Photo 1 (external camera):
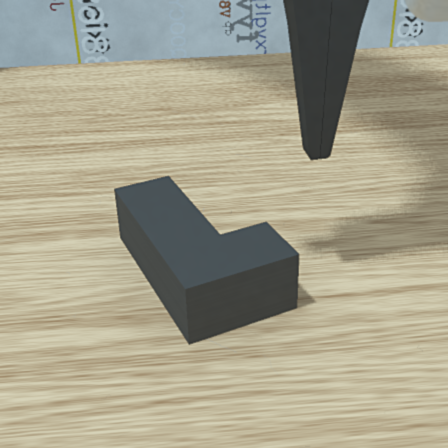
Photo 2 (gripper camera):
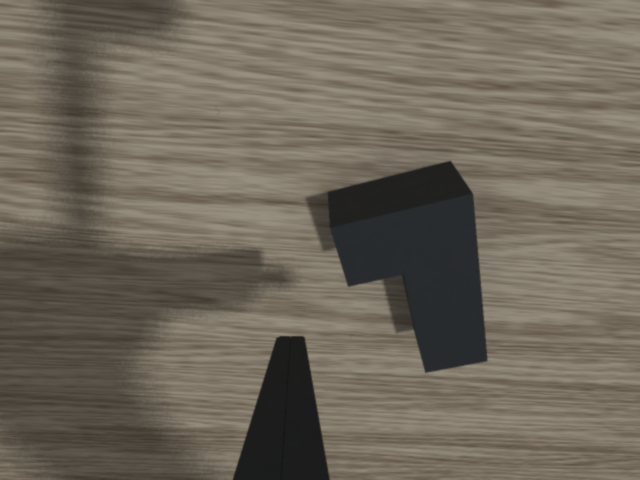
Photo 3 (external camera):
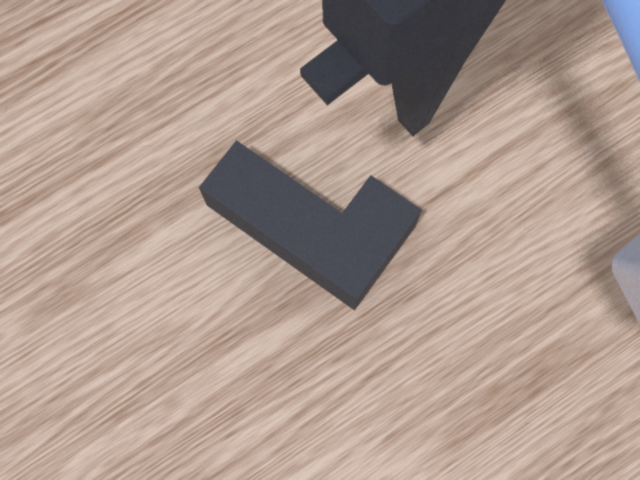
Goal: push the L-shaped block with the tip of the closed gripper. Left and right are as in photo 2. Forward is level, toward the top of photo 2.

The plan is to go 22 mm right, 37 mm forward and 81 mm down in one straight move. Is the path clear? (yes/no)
no
